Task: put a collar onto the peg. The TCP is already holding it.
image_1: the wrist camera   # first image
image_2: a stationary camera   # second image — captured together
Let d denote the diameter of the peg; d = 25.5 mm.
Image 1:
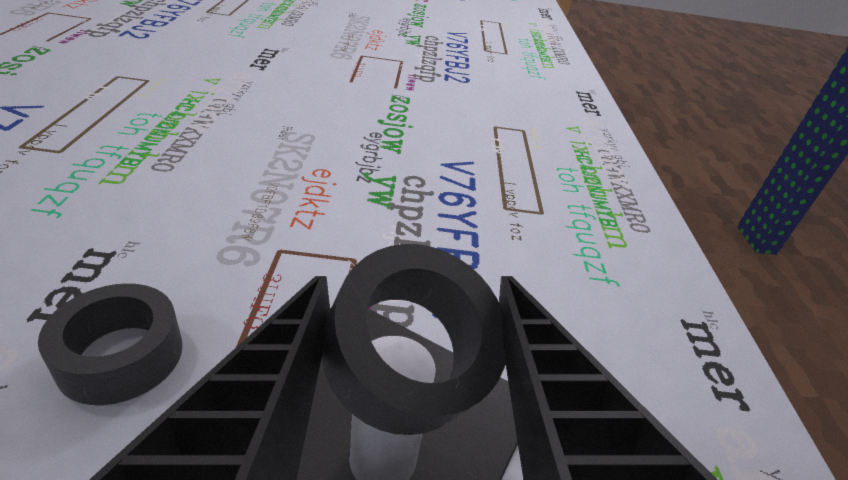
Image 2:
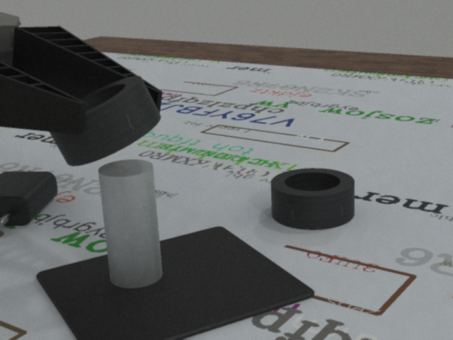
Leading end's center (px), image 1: x=402, y=349
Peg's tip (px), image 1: x=395, y=366
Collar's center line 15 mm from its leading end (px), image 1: x=419, y=330
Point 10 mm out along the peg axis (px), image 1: x=398, y=346
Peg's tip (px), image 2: x=125, y=167
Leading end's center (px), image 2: x=114, y=139
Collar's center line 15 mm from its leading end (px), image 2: x=99, y=110
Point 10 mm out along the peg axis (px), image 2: x=123, y=147
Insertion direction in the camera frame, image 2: [0.05, 0.95, 0.32]
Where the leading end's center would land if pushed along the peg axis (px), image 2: x=117, y=167
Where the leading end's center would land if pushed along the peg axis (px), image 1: x=398, y=378
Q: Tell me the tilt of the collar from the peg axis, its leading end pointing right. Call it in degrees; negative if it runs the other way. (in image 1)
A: -14
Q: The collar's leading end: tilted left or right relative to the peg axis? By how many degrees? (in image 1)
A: 14 deg left
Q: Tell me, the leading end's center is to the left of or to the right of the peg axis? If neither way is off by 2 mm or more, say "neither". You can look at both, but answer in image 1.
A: neither
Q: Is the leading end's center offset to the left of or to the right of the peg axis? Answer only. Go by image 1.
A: Right
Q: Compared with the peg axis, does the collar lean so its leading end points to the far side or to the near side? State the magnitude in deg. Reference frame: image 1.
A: 17 deg to the far side
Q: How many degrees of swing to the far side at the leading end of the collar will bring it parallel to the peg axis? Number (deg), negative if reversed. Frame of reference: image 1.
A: -17
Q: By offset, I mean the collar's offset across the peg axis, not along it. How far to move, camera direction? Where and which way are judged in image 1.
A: 4 mm away from the camera.
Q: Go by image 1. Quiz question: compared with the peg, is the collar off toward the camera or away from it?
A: Toward it
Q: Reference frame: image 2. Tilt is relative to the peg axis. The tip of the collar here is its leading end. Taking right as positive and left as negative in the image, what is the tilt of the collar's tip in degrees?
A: 22°
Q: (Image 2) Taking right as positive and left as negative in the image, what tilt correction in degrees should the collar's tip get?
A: -22°
